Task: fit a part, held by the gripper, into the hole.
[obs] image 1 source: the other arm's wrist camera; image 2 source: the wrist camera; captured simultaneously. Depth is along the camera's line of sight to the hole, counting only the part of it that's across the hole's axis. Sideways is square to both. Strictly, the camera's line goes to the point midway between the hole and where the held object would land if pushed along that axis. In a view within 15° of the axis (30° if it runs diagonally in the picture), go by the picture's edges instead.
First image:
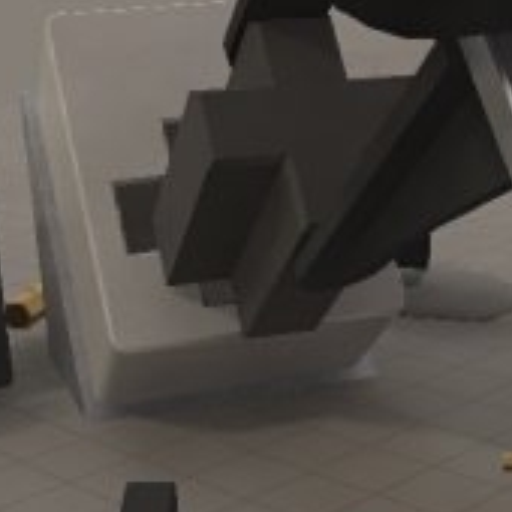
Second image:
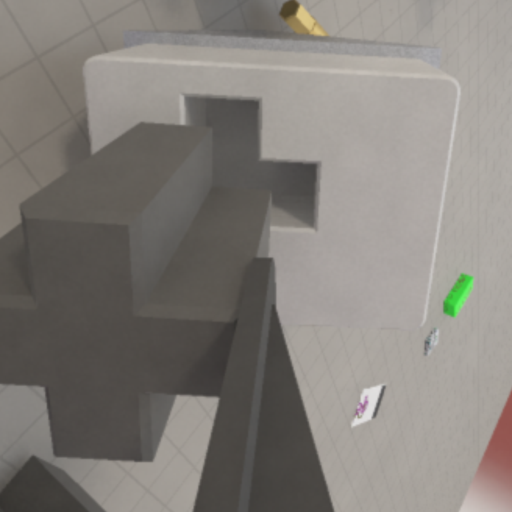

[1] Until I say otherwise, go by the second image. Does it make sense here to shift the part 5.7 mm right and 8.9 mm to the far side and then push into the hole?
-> Not yet. That move goes the wrong way. Shift the part 5.7 mm right and 8.9 mm to the near side. Then push it straight in.
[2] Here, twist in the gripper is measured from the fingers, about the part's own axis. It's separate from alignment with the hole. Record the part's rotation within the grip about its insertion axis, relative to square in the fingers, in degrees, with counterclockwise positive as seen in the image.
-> -4°
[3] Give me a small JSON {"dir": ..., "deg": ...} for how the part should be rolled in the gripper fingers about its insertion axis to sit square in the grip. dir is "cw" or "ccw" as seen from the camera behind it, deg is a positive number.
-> {"dir": "ccw", "deg": 4}
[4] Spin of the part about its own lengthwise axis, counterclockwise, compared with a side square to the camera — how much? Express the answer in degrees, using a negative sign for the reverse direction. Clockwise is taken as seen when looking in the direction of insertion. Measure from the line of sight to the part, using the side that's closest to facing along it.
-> +30
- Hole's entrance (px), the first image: (221,206)
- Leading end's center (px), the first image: (256,244)
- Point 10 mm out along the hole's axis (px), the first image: (231,182)
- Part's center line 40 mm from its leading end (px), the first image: (305,142)
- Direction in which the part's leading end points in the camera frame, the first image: [-0.20, 0.35, 0.91]
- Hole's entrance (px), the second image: (221,193)
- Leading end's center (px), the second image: (179,213)
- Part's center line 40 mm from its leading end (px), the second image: (113,316)
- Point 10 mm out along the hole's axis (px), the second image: (213,210)
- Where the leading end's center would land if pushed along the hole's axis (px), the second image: (179,212)
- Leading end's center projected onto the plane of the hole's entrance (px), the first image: (256,244)
